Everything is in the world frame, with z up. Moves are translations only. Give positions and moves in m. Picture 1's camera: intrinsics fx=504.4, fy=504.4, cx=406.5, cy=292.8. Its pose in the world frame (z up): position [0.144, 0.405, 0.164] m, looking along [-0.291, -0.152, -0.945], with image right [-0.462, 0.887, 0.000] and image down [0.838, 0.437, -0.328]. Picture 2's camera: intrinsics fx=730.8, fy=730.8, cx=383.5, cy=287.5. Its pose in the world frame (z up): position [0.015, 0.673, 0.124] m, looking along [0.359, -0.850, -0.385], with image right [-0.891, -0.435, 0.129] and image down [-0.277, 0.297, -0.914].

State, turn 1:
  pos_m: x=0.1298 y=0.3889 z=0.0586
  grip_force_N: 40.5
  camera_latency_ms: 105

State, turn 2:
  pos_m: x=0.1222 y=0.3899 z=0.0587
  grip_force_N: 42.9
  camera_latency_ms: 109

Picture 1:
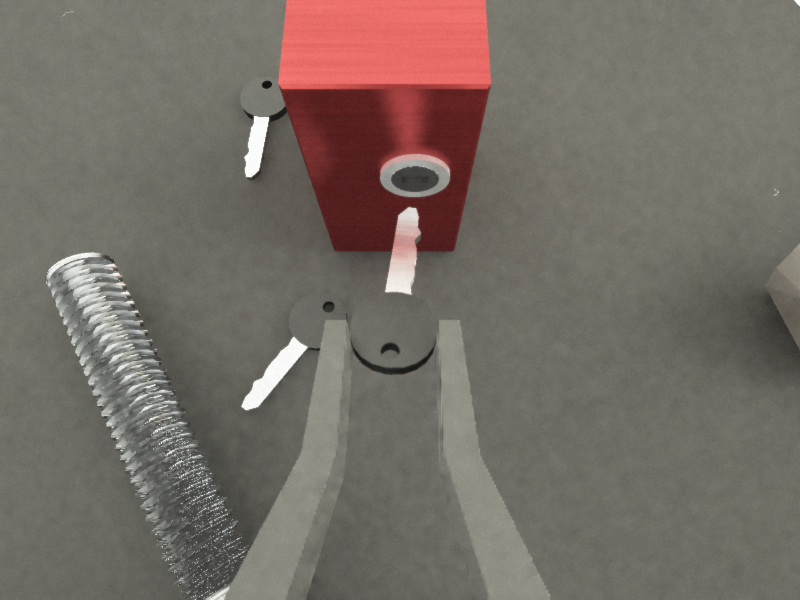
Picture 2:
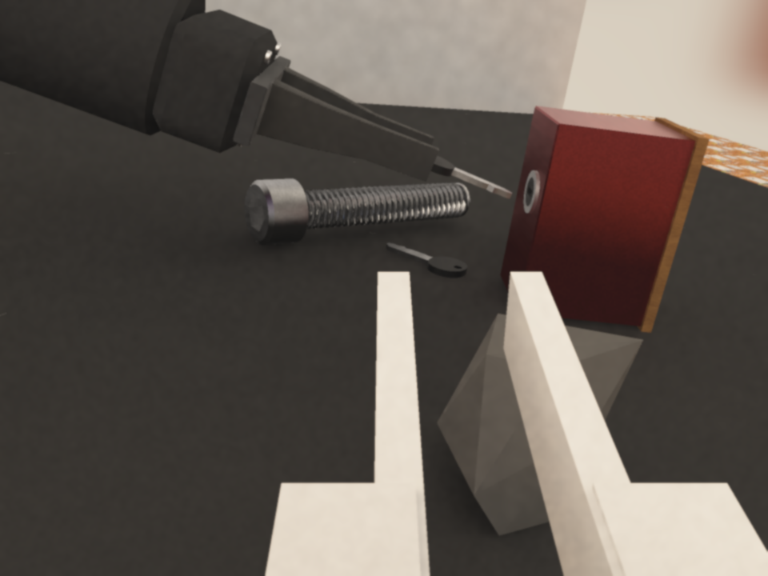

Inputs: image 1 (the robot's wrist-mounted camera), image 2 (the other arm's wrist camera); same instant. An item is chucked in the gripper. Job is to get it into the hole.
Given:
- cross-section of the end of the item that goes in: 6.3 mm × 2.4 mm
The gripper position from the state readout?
x=0.1222 y=0.3899 z=0.0587

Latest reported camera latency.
109 ms

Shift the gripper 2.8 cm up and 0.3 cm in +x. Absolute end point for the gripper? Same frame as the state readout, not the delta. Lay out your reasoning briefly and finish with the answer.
Now at x=0.1222 y=0.3899 z=0.0587
Move by x=0.0030 y=0.0000 z=0.0280
x: 0.1222 + 0.0030 = 0.1252
y: 0.3899 + 0.0000 = 0.3899
z: 0.0587 + 0.0280 = 0.0867
Answer: x=0.1252 y=0.3899 z=0.0867
